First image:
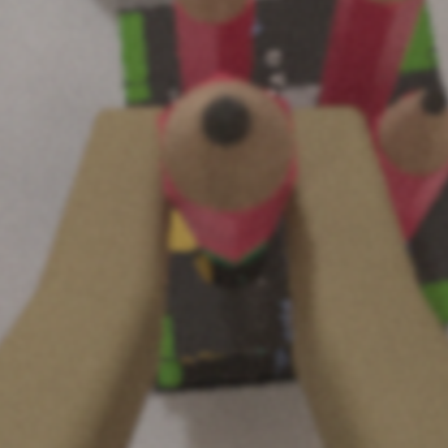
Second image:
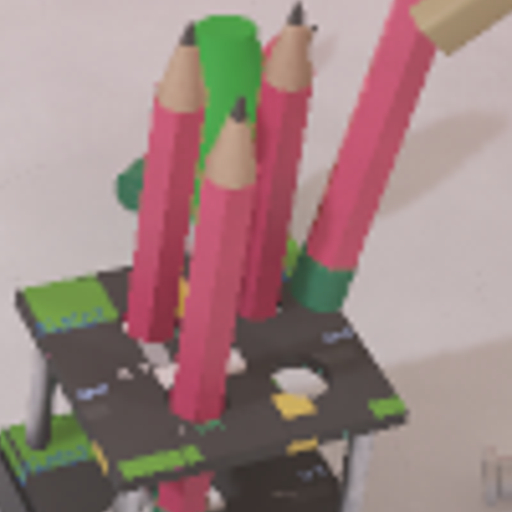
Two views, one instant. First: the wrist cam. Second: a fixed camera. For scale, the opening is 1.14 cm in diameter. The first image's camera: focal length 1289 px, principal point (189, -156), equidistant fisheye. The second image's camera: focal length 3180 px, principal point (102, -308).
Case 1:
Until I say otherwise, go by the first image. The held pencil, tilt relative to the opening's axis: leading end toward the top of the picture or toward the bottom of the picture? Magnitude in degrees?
9° up
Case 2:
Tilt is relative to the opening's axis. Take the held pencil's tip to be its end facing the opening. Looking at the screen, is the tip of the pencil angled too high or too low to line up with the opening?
Too high
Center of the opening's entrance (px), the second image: (301, 375)
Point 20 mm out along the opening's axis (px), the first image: (231, 225)
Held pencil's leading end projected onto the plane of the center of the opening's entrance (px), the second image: (301, 375)
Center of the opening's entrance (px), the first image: (231, 254)
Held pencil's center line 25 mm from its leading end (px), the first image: (230, 213)
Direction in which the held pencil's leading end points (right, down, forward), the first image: [0.03, 0.35, 0.94]
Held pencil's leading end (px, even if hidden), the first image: (231, 226)
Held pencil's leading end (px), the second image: (315, 296)
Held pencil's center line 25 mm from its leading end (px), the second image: (353, 191)
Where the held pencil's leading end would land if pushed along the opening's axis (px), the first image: (230, 254)
